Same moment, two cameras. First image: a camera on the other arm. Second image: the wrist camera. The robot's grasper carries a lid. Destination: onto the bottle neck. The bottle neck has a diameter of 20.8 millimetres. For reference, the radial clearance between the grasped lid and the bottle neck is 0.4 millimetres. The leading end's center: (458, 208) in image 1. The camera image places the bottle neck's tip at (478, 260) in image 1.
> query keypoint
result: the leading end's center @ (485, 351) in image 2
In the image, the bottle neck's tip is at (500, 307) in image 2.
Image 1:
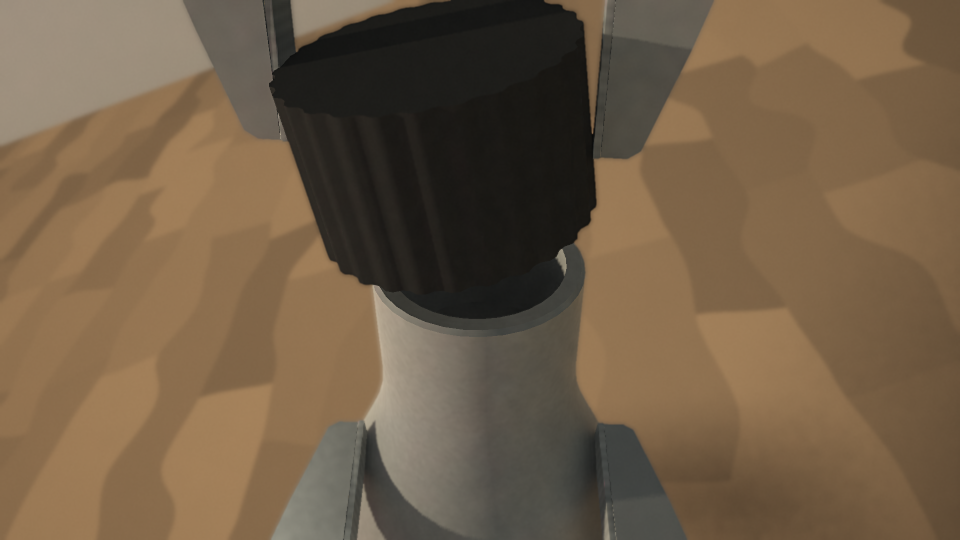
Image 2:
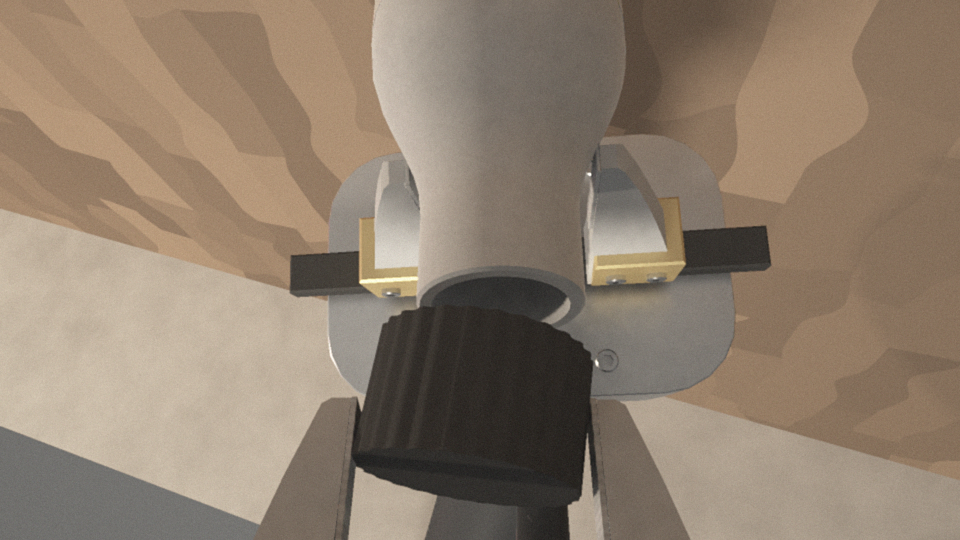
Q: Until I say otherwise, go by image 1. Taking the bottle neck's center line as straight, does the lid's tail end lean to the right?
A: No
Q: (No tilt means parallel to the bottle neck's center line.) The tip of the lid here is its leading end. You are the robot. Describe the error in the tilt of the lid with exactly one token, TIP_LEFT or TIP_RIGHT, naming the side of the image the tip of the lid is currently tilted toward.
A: TIP_RIGHT
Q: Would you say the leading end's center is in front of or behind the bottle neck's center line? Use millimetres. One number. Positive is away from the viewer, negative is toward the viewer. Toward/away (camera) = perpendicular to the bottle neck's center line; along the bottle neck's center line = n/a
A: +0.4
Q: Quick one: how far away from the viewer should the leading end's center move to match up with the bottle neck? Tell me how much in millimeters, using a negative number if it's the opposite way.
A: -0.4
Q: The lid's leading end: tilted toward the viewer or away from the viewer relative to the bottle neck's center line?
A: Toward
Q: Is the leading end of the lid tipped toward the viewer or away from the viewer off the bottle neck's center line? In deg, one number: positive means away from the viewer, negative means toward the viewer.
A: -2
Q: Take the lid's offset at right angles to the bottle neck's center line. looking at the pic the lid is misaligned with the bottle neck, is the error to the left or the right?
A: to the left
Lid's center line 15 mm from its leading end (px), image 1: (426, 50)
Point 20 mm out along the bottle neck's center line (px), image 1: (476, 61)
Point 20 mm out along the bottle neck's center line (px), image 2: (502, 473)
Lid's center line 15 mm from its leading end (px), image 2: (465, 478)
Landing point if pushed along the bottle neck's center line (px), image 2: (485, 306)
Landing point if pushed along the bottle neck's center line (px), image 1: (460, 258)
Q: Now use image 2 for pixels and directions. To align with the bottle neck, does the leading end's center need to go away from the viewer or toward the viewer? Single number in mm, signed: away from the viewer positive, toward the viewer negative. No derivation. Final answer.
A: +0.2
